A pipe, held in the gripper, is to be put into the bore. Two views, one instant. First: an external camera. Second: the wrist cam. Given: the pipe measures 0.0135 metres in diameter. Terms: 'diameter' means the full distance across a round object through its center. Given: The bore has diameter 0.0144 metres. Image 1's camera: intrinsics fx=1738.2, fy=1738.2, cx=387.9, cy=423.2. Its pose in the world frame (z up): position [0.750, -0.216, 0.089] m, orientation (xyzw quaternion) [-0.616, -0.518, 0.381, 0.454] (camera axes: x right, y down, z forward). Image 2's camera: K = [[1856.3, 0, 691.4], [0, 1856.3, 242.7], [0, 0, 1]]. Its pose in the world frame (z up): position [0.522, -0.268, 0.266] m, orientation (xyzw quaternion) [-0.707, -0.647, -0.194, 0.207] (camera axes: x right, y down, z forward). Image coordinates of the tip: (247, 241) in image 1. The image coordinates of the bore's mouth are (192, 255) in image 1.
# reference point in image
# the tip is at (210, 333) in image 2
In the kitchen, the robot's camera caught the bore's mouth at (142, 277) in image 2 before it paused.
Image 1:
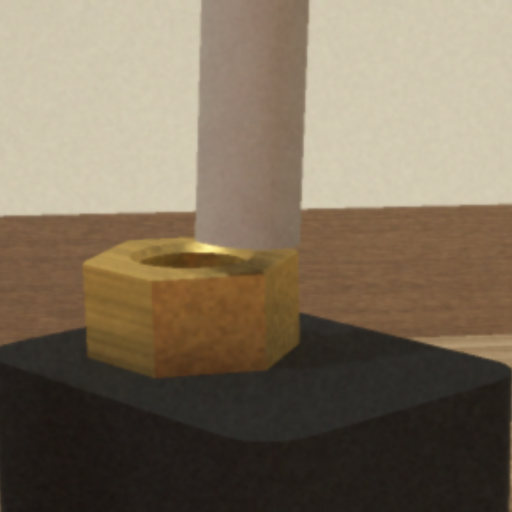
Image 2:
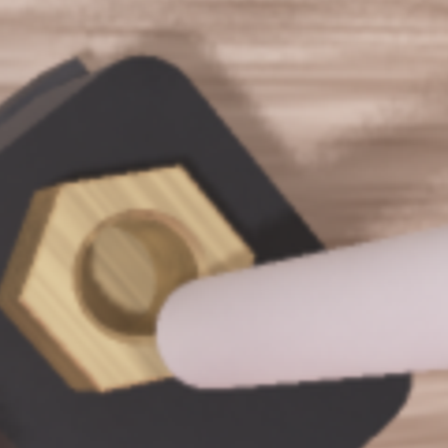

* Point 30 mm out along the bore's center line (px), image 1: (184, 24)
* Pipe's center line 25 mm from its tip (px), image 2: (296, 320)
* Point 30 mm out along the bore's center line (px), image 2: (224, 270)
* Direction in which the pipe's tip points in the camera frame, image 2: [-0.59, 0.10, 0.80]
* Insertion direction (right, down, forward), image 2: [-0.54, 0.04, 0.84]
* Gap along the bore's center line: 3.1 mm
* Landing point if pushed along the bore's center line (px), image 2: (202, 333)
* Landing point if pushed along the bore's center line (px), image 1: (248, 264)

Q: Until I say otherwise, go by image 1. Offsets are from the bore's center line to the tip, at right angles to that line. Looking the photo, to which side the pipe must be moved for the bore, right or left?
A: Left

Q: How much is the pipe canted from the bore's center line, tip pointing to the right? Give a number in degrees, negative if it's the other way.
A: -3

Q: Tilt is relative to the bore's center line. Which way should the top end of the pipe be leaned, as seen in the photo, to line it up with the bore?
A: Left

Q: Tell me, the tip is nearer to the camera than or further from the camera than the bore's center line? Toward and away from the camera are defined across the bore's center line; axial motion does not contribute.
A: Nearer

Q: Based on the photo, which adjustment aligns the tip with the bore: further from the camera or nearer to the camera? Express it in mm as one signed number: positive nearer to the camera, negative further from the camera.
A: -7.0

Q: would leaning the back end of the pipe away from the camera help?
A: no

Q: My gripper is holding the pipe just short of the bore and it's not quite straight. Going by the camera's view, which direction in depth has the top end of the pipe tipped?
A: Away from the camera

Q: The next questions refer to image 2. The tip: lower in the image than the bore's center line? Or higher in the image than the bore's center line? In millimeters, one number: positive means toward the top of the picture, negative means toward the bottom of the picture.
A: -7.1
